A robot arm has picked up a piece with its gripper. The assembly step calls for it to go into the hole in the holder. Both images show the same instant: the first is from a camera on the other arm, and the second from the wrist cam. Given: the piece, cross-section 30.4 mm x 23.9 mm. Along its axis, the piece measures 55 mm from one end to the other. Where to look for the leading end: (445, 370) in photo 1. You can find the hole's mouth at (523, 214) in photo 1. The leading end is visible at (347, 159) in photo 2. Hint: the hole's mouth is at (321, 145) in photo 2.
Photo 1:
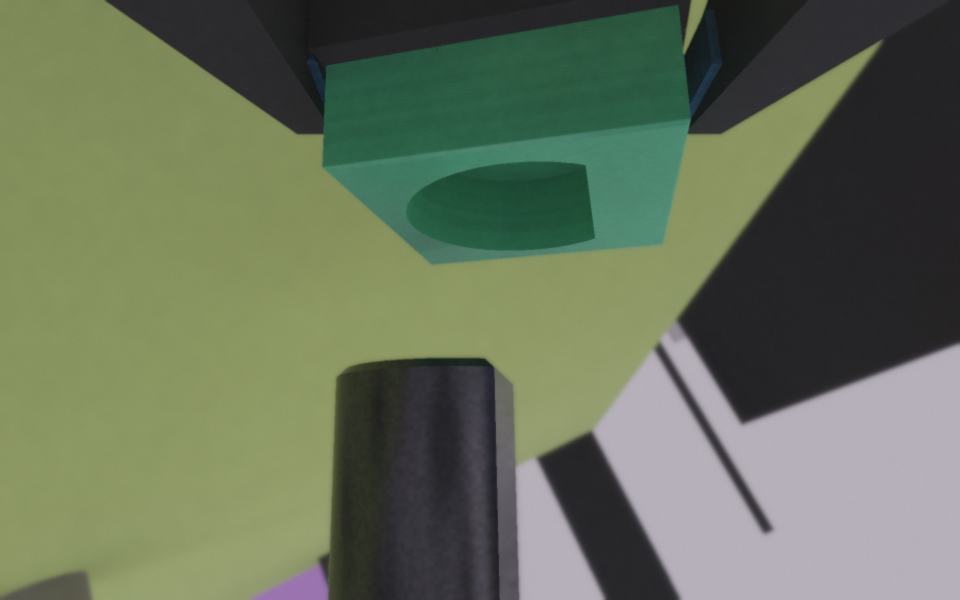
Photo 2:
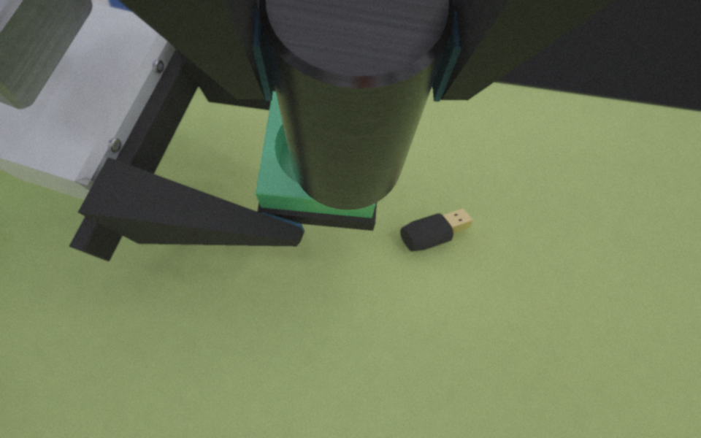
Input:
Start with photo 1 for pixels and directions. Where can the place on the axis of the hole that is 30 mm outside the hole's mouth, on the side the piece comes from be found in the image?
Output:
(532, 450)
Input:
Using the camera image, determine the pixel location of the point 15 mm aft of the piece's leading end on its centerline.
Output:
(445, 479)
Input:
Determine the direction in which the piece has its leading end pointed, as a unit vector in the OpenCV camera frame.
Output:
[-0.02, -0.97, 0.22]
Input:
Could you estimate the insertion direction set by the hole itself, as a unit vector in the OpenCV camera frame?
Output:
[-0.02, -0.98, 0.22]
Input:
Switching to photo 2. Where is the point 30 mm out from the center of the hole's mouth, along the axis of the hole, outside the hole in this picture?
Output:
(319, 90)
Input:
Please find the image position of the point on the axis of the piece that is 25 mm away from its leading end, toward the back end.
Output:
(350, 108)
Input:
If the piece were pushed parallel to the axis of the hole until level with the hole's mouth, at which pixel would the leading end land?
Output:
(345, 186)
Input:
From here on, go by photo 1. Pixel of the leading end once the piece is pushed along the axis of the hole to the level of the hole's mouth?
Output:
(444, 244)
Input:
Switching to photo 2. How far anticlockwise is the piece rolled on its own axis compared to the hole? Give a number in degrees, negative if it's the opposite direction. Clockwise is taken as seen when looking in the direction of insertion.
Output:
-4.7
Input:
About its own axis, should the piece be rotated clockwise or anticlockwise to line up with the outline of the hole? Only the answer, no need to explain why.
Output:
anticlockwise
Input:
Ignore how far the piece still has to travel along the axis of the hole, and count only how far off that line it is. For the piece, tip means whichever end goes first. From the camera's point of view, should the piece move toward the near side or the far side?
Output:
Toward the far side.
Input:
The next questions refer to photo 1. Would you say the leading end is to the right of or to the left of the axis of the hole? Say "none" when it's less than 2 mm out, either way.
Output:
left
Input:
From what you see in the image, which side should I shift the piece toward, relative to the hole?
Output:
The right
